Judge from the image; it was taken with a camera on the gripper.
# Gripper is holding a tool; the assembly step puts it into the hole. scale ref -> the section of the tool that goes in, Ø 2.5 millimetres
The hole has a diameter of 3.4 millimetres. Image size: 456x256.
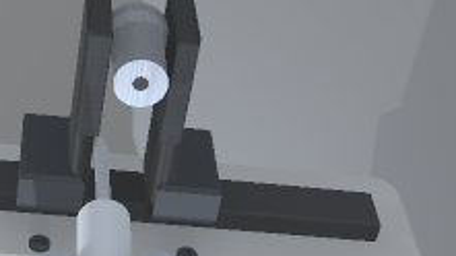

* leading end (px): (101, 138)
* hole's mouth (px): (140, 83)
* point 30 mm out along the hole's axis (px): (148, 171)
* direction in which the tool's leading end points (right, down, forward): [0.00, -0.61, 0.79]
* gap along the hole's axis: 24.4 mm
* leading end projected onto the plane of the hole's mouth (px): (99, 69)
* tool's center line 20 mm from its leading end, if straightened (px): (103, 205)
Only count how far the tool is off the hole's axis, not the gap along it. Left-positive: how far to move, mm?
-8.2 mm
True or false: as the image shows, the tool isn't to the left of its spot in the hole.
False
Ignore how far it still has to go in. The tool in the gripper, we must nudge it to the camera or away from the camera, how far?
Away from the camera, 3.9 mm.
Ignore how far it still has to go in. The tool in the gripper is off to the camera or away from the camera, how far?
To the camera, 3.9 mm.
